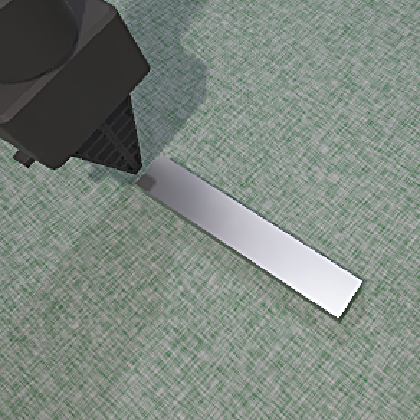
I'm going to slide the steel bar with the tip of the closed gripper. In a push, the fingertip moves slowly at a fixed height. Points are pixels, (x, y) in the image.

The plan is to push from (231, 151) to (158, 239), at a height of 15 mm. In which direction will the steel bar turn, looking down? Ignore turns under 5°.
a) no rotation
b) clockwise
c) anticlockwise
c
